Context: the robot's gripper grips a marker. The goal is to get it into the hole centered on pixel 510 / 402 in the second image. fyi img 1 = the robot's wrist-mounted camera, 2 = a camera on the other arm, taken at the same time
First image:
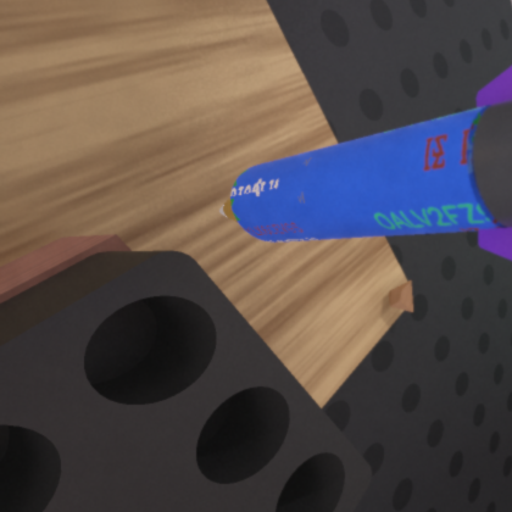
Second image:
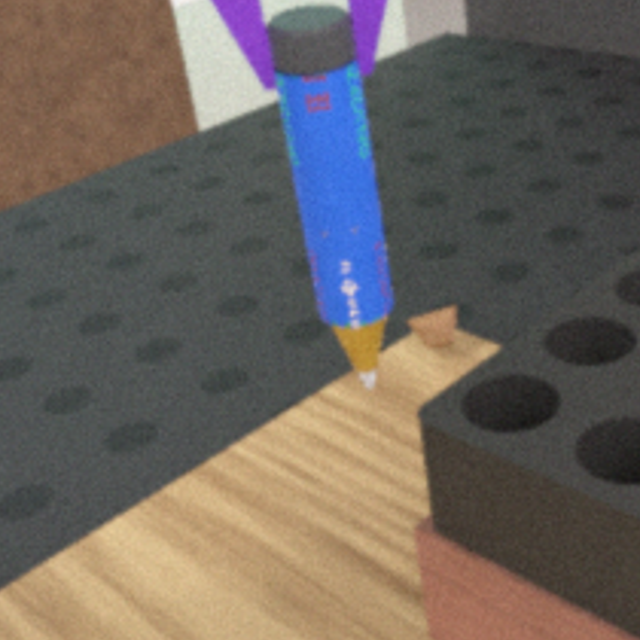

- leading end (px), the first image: (223, 211)
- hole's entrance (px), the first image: (157, 348)
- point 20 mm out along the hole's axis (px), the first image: (205, 358)
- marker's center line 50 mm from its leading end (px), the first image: (351, 191)
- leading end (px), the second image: (369, 386)
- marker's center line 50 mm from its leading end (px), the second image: (339, 207)
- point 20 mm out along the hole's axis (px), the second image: (504, 331)
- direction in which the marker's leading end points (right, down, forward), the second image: [0.08, 0.84, 0.53]
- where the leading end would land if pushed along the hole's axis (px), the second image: (372, 406)
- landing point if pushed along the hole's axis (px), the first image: (210, 212)

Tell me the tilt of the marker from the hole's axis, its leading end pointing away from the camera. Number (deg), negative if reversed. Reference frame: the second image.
5

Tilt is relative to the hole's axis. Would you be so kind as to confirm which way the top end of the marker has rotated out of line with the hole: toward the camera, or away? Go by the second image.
Toward

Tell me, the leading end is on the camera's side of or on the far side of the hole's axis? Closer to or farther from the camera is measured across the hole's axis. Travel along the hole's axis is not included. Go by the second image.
far side

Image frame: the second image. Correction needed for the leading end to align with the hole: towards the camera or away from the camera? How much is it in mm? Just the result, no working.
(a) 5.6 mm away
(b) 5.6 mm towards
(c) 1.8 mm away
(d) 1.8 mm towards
b
